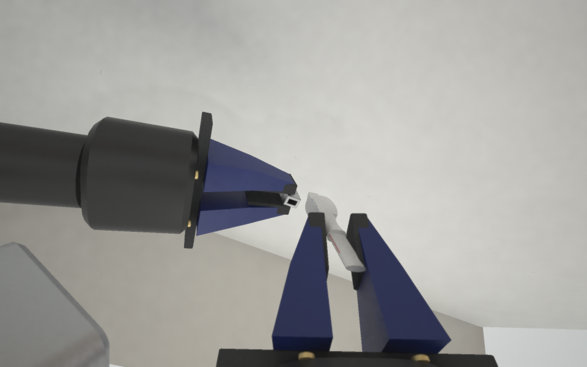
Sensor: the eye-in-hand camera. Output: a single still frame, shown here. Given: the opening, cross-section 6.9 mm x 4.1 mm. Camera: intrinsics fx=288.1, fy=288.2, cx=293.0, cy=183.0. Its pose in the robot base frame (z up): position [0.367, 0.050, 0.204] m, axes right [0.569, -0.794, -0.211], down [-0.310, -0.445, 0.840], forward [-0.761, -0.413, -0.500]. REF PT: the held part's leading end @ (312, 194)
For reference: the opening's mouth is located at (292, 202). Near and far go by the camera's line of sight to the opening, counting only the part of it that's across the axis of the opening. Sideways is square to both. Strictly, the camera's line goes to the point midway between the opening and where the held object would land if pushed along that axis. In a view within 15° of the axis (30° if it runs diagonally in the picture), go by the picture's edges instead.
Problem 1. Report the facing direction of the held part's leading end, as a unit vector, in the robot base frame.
[-0.67, -0.04, -0.74]

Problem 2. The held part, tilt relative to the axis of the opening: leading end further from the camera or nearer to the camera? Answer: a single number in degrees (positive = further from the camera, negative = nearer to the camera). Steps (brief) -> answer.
If it were straight, the held part would be seen about 33° from end-on
It's seen about 30° from end-on
Its rear end leans 33 - 30 = 3° nearer to the camera, so its leading end points further from the camera
=> 3

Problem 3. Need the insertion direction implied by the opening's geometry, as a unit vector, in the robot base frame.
[-0.64, 0.00, -0.77]

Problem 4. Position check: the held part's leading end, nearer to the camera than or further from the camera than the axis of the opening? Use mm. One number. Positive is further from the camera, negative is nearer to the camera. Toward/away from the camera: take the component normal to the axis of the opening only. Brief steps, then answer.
Leading end at (312, 194), opening at (292, 202)
Gap along the axis ≈ 19.3 mm
Pushed straight in, it lands at (305, 181)
Its miss has a component of 13.4 px nearer to the camera
Scale that way ≈ 1.21 px/mm
Offset = 13.4 / 1.21 = 11.1 mm
=> -11.1

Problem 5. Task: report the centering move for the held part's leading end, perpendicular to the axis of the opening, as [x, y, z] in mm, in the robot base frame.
[-13.9, -1.7, 11.5]

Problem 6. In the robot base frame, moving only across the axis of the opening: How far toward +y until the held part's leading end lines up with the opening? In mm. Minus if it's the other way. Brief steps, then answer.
Move to the right ≈ -14.4 mm, along [0.65, -0.53, -0.54]
Move further from the camera ≈ 11.1 mm, along [-0.41, -0.85, 0.34]
y: -14.4 × -0.53 + 11.1 × -0.85 = -1.8 mm
=> -1.8

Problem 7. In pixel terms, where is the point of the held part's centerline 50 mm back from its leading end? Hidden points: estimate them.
(338, 239)

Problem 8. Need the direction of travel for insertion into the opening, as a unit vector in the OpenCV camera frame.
[-0.20, -0.45, 0.87]

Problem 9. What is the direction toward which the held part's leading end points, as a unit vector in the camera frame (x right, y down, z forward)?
[-0.19, -0.39, 0.90]

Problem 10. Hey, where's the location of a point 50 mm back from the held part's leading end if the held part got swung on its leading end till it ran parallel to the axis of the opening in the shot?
(338, 244)
